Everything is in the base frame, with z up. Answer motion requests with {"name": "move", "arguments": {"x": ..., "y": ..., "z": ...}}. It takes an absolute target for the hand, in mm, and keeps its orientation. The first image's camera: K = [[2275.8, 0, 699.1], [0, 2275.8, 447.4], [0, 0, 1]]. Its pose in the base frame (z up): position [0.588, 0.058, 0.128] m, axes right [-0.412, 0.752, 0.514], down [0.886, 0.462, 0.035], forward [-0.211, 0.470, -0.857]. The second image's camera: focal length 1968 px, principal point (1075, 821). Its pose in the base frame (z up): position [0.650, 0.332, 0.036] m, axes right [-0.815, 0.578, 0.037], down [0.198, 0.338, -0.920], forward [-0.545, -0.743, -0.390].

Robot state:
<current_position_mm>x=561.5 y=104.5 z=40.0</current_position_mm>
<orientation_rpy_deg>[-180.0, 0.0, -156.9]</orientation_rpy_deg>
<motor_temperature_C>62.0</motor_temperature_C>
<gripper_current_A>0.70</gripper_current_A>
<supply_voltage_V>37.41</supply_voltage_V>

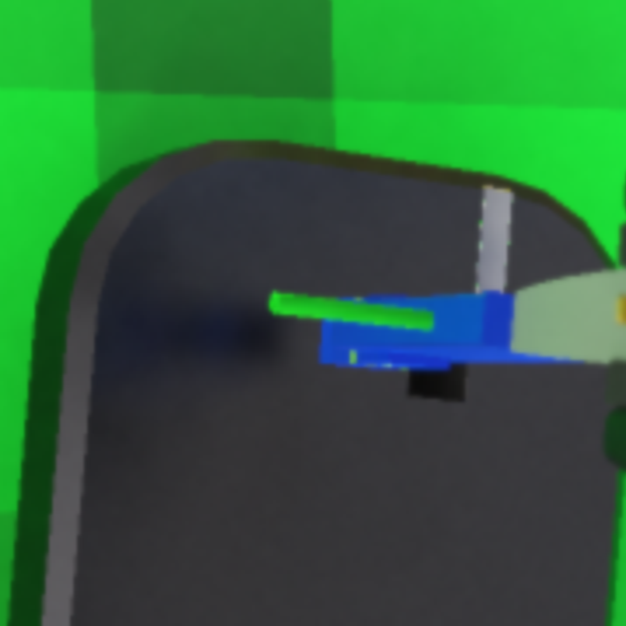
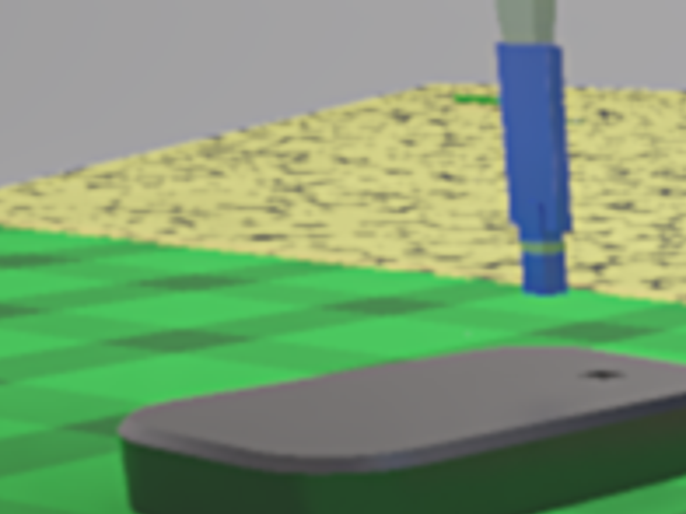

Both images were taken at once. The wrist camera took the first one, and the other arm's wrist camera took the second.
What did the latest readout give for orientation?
[-180.0, 0.0, -156.9]
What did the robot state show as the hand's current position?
x=561.5 y=104.5 z=40.0
